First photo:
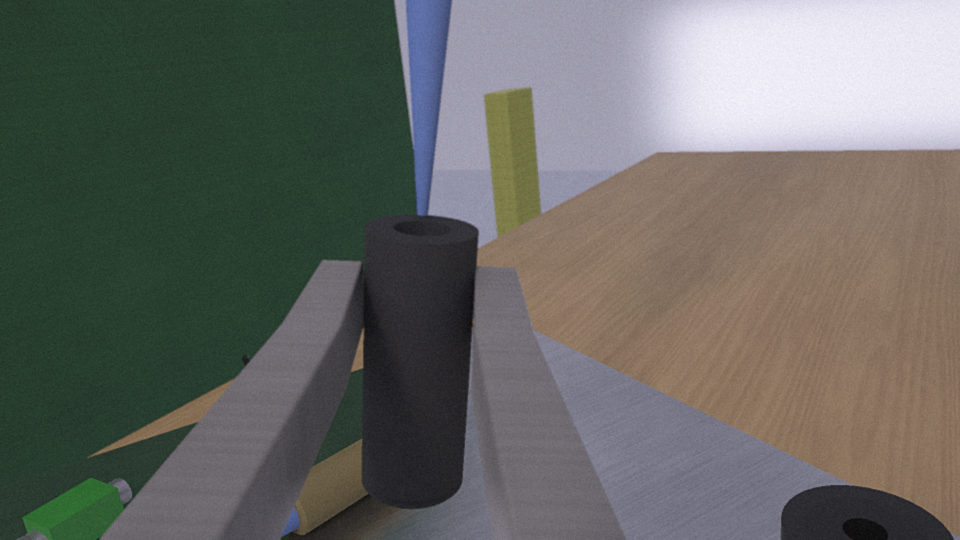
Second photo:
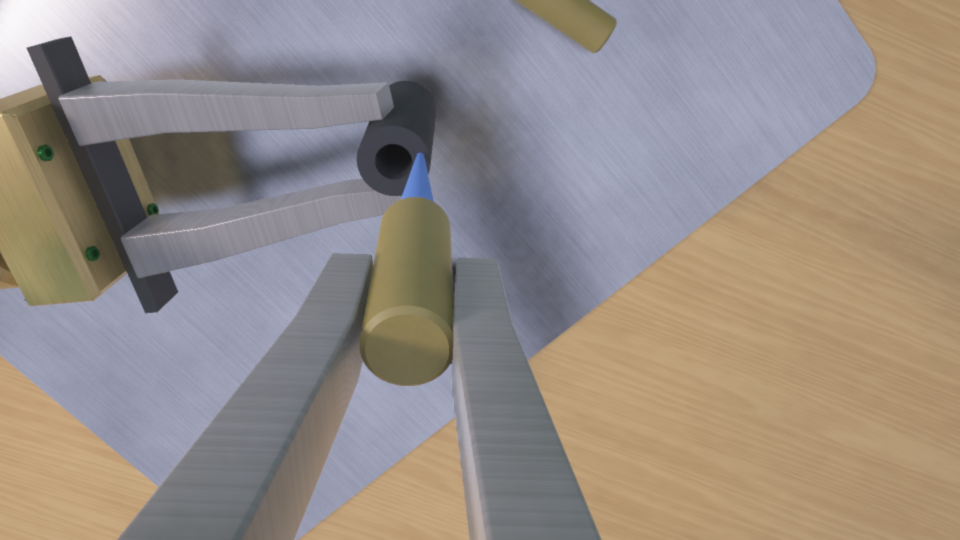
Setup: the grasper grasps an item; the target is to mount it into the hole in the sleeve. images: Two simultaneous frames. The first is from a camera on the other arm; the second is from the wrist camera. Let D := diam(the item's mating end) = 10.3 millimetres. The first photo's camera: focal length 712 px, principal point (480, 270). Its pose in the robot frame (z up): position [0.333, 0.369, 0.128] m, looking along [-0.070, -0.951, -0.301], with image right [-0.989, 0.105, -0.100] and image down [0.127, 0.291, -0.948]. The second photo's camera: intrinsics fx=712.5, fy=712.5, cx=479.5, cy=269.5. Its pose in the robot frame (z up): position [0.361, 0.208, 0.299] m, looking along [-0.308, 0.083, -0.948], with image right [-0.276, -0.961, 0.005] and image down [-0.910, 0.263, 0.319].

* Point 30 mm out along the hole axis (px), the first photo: (429, 60)
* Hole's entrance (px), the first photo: (422, 228)
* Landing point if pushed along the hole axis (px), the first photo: (422, 217)
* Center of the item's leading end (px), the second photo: (420, 156)
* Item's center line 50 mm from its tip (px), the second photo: (415, 226)
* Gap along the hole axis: 1 mm
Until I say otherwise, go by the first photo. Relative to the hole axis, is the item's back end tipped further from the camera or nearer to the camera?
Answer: Further
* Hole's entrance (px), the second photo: (393, 161)
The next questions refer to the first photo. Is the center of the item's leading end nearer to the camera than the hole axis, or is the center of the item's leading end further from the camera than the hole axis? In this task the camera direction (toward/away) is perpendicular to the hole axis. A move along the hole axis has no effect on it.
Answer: Further
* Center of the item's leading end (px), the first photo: (422, 214)
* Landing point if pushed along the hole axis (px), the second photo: (420, 155)
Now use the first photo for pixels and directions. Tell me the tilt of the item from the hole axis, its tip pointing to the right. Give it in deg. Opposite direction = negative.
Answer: 1
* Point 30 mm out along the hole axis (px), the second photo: (383, 202)
